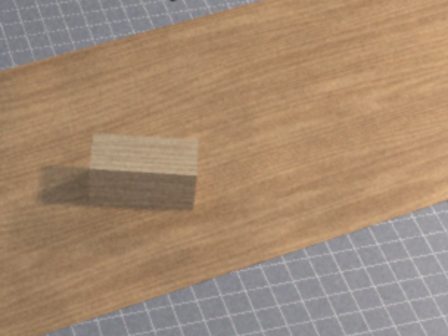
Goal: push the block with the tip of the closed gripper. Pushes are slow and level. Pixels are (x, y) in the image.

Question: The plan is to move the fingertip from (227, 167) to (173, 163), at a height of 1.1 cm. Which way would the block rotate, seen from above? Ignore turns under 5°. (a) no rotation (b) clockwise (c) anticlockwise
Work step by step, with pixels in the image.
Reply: In the image, it goes mostly left.
The center of mass is at (143, 171). Projected to the push's height, it's at (142, 178).
The push's line passes above the center of mass.
Pushing left, above the center of mass, turns it counterclockwise.
Answer: c
